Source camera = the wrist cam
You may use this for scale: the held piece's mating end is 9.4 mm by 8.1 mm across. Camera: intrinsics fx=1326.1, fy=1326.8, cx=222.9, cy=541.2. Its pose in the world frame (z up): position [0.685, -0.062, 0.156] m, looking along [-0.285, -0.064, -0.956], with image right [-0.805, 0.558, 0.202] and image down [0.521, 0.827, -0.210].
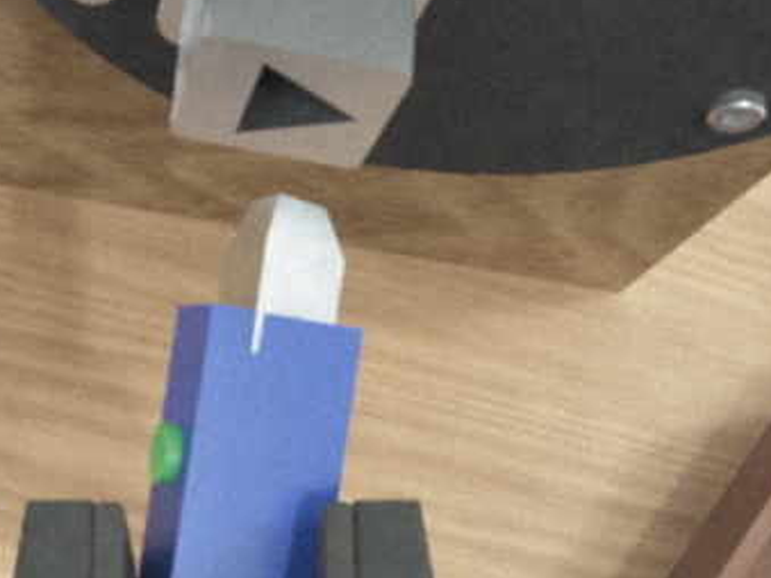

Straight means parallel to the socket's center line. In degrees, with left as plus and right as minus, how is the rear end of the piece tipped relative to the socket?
+3.9°

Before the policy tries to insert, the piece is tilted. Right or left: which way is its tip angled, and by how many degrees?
Right, 3.9 degrees

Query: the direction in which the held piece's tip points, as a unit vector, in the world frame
[-0.60, -0.73, 0.34]

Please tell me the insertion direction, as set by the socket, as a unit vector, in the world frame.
[-0.64, -0.77, 0.00]

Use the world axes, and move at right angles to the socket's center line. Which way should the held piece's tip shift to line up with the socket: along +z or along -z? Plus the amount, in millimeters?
2.8 mm -z

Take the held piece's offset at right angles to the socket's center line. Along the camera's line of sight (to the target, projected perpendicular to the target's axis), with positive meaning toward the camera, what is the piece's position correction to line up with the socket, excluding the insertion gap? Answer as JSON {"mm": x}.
{"mm": -2.7}

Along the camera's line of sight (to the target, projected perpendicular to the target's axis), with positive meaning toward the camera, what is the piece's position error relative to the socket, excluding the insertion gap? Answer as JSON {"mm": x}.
{"mm": 2.7}

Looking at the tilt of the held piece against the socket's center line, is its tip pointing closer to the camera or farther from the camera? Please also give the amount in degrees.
19.4 degrees closer

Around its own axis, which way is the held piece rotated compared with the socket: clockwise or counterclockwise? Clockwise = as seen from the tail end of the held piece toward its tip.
clockwise
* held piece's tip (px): (286, 201)
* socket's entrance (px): (285, 106)
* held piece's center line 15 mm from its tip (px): (256, 399)
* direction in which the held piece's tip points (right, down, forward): [0.15, -0.98, -0.11]
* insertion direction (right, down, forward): [0.09, -0.97, 0.23]
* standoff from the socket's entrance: 9.5 mm
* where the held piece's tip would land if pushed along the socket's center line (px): (295, 88)
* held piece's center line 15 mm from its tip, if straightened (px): (270, 389)
